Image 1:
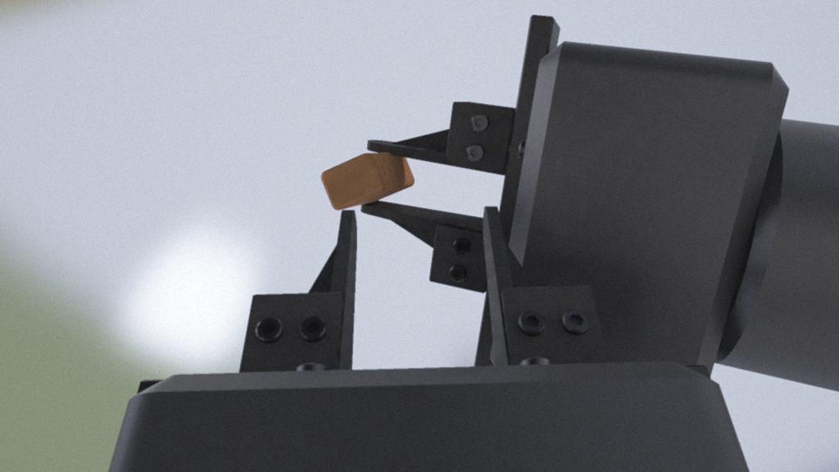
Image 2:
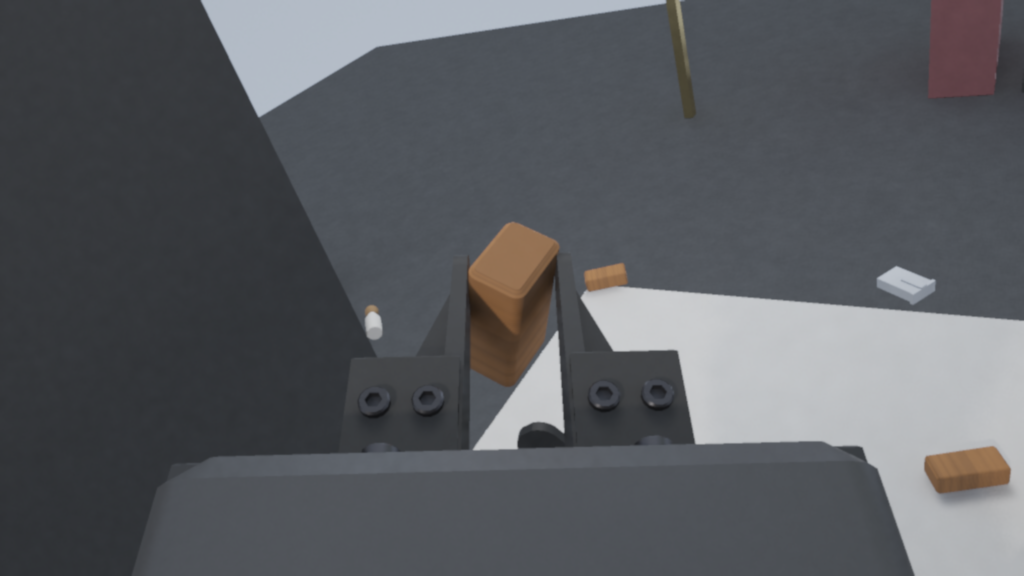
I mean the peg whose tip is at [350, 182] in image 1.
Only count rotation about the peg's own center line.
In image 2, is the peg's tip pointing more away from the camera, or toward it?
away
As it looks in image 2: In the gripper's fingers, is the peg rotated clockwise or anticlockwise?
clockwise
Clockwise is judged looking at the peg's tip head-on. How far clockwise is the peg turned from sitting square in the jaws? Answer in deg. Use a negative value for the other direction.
-31
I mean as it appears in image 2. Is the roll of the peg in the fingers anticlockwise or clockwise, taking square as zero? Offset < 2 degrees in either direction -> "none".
clockwise
